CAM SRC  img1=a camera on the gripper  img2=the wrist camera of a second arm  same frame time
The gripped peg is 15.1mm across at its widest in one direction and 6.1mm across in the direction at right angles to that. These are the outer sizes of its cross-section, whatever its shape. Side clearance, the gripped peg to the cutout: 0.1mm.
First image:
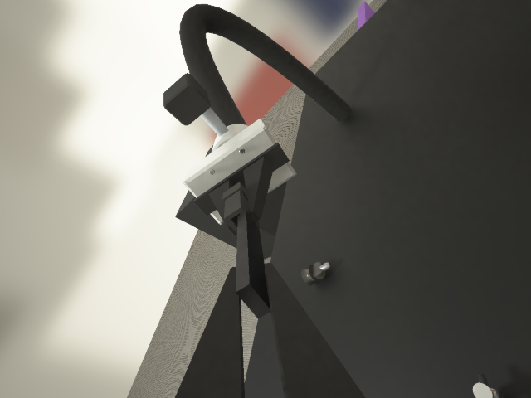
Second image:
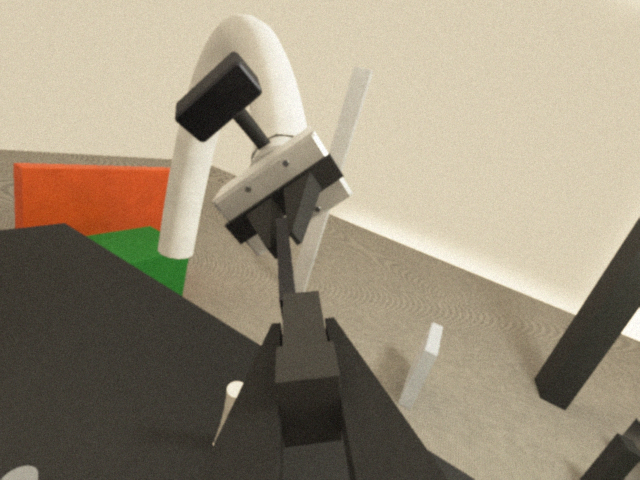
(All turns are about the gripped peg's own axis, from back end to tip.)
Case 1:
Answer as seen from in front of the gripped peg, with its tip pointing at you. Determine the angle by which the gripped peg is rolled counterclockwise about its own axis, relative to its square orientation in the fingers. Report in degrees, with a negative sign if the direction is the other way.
-28
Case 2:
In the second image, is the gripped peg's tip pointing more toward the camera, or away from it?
toward
